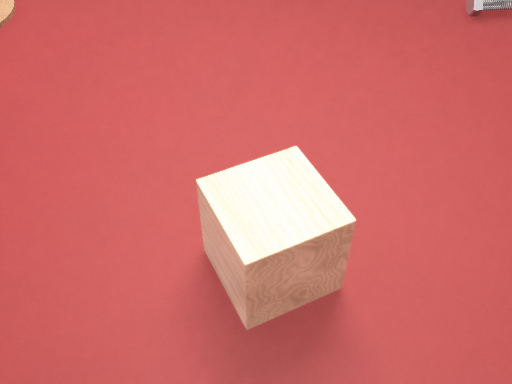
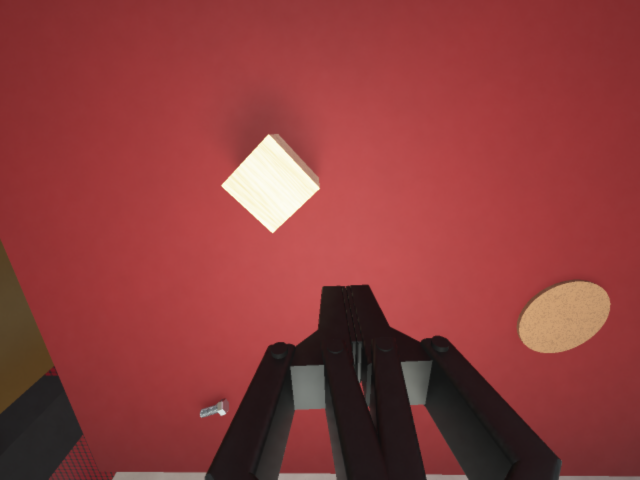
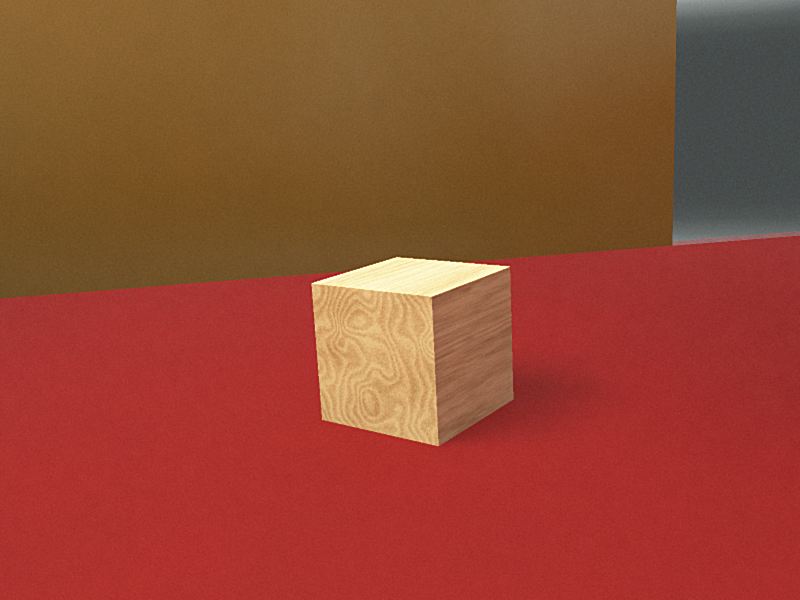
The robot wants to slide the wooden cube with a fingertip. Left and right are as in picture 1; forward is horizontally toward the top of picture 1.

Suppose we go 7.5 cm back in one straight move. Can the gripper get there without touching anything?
Yes.
